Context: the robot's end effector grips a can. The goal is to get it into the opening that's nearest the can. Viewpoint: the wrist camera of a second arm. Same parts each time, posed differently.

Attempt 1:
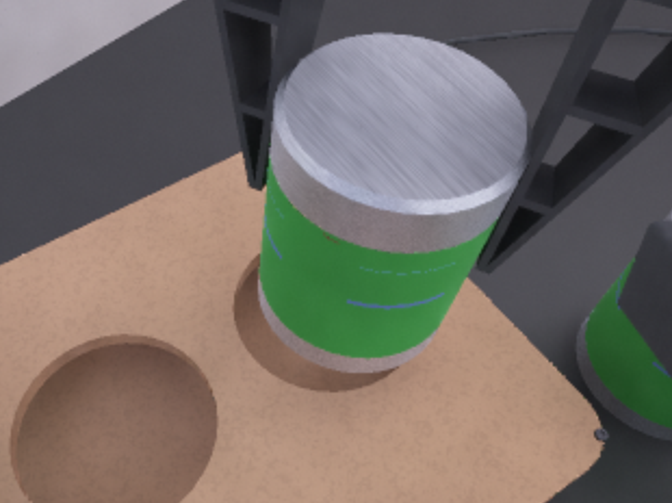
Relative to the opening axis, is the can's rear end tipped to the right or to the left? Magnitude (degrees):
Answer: Right, 4 degrees
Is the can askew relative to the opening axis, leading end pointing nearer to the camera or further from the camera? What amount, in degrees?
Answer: Nearer, 2 degrees
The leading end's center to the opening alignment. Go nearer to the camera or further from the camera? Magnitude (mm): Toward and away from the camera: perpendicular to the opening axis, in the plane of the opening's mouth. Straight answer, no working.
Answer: Further, 3 mm
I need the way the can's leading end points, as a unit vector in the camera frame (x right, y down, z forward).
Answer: [-0.04, 0.56, 0.83]
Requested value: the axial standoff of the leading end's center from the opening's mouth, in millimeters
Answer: 14 mm

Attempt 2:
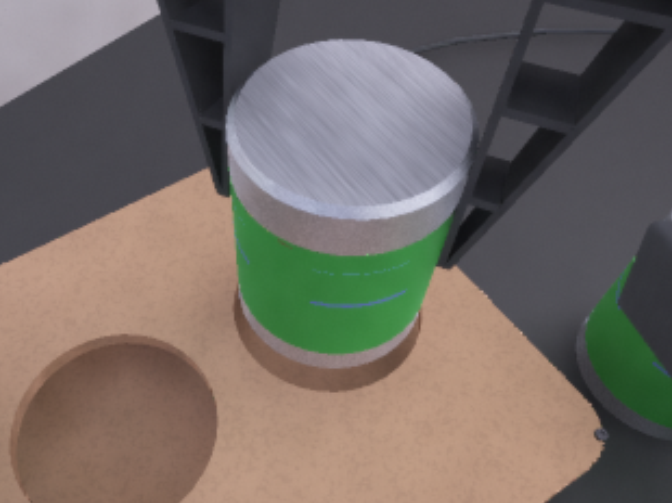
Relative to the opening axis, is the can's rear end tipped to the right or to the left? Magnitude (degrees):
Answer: 0 degrees
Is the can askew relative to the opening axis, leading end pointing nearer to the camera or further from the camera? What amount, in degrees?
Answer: 0 degrees
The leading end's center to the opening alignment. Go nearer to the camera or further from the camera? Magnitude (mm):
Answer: 0 mm
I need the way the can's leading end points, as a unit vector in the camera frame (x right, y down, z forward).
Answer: [0.03, 0.54, 0.84]
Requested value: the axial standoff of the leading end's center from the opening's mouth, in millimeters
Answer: 10 mm

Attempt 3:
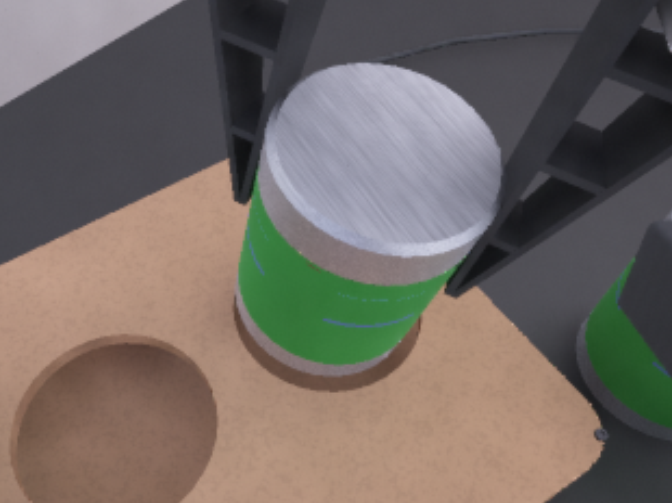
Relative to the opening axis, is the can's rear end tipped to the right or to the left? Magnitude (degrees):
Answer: Right, 9 degrees
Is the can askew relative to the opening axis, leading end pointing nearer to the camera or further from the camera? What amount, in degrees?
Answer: Further, 2 degrees
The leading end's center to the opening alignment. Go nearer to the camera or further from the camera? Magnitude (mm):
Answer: Nearer, 1 mm
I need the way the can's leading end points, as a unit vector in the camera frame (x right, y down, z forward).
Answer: [-0.12, 0.48, 0.87]
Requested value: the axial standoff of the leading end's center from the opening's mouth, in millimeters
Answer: 5 mm

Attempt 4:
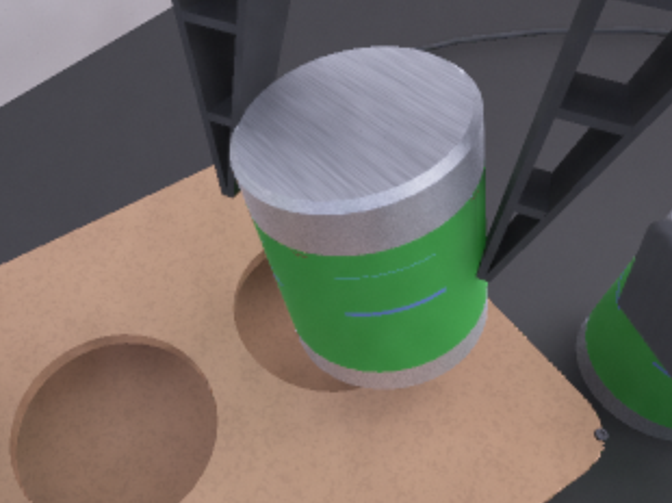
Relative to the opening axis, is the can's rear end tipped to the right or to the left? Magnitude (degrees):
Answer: Left, 16 degrees
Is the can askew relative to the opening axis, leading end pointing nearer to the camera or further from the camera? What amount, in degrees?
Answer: Nearer, 3 degrees
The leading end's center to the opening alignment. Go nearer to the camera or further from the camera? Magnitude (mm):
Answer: Further, 6 mm
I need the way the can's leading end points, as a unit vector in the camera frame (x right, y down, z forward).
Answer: [0.27, 0.62, 0.74]
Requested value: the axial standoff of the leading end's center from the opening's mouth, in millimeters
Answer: 14 mm

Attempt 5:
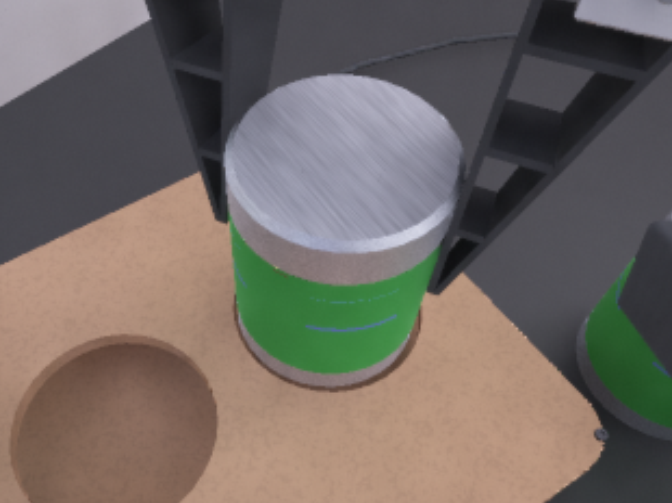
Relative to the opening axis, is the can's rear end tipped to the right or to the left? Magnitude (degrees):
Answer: 0 degrees
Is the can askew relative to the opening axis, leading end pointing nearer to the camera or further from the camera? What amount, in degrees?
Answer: 0 degrees
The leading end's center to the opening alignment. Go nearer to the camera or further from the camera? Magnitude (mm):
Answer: Further, 2 mm
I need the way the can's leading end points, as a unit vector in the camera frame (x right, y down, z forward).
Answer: [0.02, 0.54, 0.84]
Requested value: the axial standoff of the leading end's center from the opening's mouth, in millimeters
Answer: 0 mm

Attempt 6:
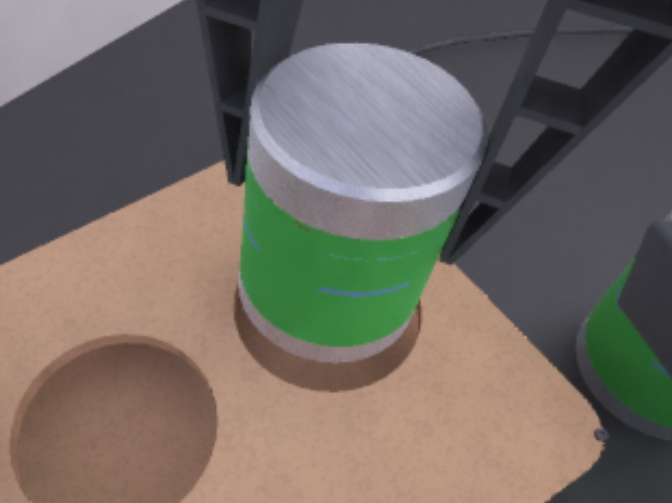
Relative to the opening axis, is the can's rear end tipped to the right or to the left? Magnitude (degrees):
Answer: Right, 4 degrees
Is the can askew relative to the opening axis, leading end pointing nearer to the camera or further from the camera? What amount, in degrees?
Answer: Nearer, 4 degrees
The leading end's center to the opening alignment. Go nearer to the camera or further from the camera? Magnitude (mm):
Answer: Nearer, 3 mm
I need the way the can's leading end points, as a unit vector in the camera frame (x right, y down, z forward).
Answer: [-0.06, 0.59, 0.80]
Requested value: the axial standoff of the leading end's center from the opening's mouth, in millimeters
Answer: 5 mm

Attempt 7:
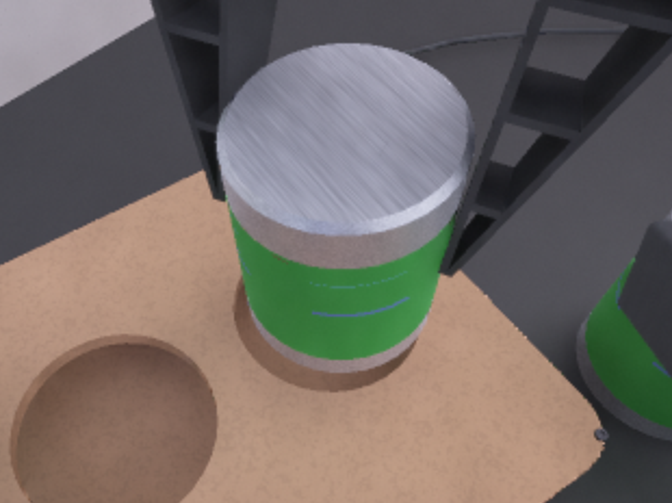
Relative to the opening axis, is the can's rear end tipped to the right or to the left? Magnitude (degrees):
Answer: Left, 4 degrees
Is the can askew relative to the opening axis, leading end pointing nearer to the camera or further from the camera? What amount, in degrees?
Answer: Further, 3 degrees
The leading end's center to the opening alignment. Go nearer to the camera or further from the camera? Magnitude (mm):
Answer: Further, 1 mm
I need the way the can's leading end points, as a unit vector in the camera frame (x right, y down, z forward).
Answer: [0.09, 0.51, 0.85]
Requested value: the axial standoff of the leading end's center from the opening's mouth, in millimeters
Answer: 11 mm

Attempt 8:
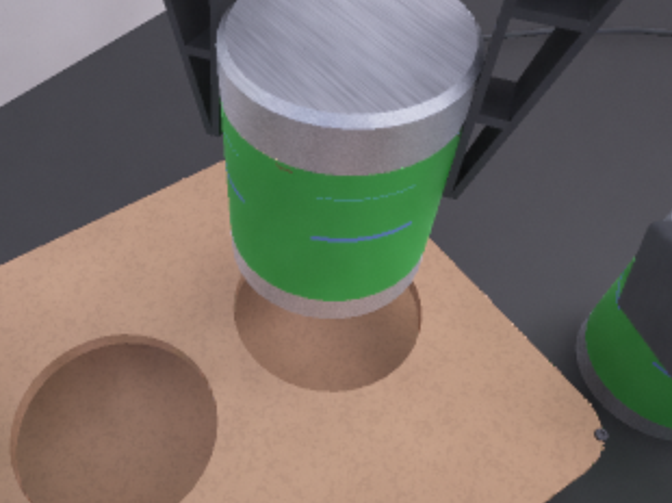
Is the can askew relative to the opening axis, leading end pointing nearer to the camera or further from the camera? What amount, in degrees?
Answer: Nearer, 1 degree
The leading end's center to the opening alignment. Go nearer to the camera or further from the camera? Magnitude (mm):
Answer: Nearer, 7 mm
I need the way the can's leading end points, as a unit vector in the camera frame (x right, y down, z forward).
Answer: [0.02, 0.56, 0.83]
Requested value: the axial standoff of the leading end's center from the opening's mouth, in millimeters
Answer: 27 mm
